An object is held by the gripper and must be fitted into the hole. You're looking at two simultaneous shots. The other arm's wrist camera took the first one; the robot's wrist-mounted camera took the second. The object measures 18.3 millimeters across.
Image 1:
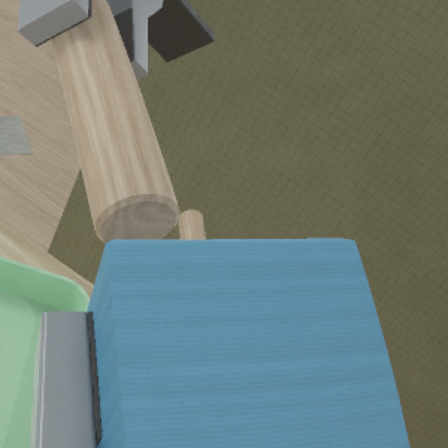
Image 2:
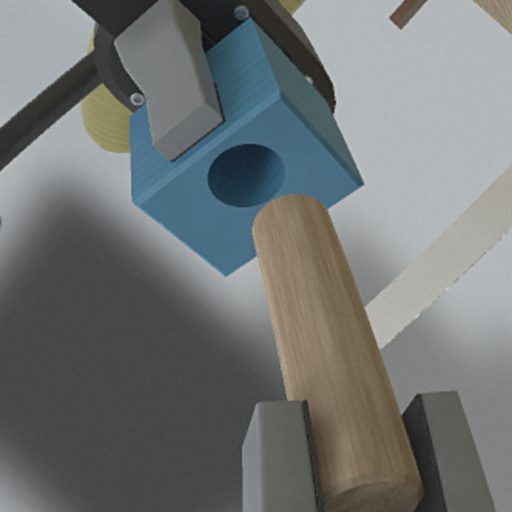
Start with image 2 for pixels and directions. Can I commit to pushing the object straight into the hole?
No. Tilt the object's back end 5 degrees farther from the camera, pivoting on its tip. Shift the object 7.4 mm left and 2.6 mm farther from the camera. Then slide it straight in.
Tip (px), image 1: [138, 225]
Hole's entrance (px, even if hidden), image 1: [159, 320]
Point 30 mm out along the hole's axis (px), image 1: [138, 185]
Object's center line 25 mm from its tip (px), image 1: [115, 139]
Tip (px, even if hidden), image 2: [291, 225]
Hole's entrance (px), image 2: [246, 176]
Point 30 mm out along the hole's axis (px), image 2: [265, 255]
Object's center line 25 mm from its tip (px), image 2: [312, 297]
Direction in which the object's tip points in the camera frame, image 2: [0.00, -0.68, 0.74]
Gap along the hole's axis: 25.4 mm
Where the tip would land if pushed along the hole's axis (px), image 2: [272, 161]
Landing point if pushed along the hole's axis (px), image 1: [154, 338]
